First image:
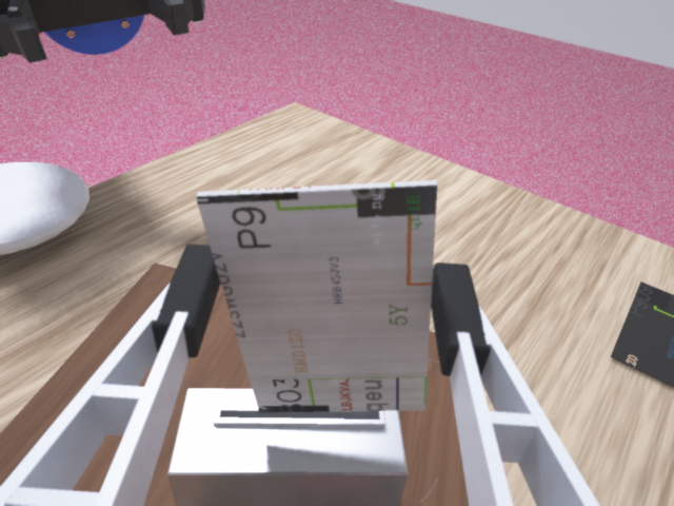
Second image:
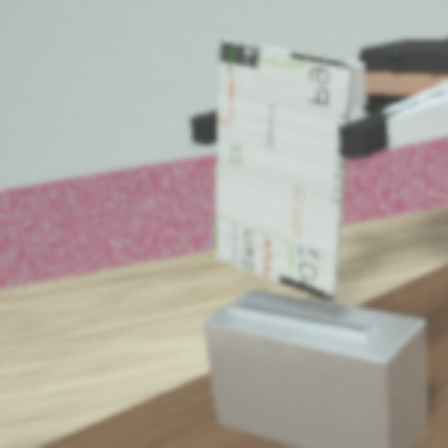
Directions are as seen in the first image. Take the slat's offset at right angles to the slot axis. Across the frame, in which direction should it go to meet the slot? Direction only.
left
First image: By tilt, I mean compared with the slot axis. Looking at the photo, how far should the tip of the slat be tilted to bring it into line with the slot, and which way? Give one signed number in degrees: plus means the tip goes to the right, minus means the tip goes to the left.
-8°
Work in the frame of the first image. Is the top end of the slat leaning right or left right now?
Left
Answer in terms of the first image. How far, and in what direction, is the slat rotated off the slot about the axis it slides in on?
4 degrees clockwise
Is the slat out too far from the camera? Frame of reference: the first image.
No
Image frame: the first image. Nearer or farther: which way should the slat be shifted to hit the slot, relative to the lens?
Farther
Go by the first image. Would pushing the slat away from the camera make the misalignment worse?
No
